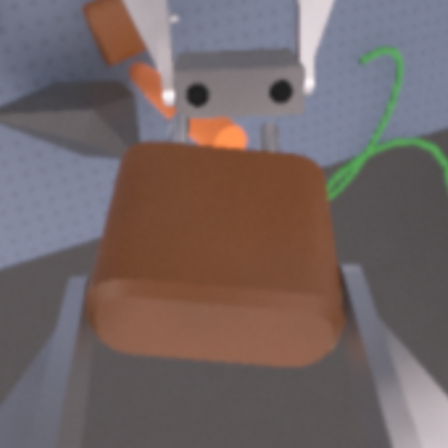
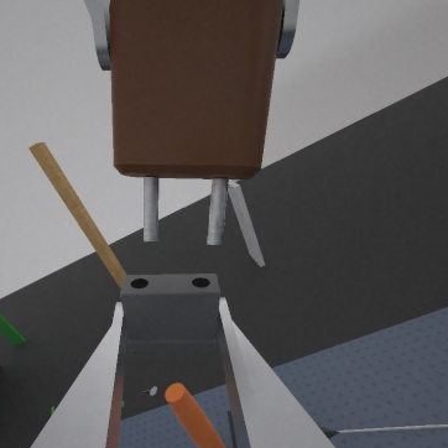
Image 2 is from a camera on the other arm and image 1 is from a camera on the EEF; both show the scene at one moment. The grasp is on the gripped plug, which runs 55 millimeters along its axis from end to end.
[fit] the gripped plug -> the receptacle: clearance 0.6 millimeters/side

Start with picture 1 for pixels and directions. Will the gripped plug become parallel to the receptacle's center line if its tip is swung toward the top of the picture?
no

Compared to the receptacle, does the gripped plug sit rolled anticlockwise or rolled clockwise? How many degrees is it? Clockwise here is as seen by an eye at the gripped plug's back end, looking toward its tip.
7 degrees clockwise

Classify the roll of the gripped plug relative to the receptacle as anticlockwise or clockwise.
clockwise

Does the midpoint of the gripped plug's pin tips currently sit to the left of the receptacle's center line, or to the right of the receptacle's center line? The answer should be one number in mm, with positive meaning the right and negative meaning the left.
-3.6

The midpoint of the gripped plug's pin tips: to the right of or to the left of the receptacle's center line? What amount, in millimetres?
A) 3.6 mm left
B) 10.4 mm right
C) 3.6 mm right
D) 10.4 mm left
A

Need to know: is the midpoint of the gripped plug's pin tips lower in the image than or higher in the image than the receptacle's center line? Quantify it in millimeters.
4.2 mm lower

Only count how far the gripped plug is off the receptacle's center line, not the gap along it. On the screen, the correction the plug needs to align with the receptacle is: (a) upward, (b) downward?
(a) upward

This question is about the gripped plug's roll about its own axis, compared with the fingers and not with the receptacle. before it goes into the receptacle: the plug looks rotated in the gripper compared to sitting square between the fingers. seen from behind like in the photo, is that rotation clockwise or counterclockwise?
clockwise

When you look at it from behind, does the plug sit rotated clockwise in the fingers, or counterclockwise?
clockwise

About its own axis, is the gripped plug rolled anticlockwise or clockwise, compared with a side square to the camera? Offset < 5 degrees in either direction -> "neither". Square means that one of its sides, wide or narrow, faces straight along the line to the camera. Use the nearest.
neither
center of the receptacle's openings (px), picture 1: [239, 93]
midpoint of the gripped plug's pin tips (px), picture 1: [224, 125]
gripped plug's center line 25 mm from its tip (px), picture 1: [220, 202]
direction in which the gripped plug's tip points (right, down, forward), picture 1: [0.05, -0.73, 0.68]
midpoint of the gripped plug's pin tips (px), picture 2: [182, 243]
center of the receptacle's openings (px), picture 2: [170, 282]
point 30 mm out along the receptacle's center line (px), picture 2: [166, 180]
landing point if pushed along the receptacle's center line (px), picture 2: [182, 275]
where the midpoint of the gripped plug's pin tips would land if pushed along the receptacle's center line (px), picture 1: [223, 111]

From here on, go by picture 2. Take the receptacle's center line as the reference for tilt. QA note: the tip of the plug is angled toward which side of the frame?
Left
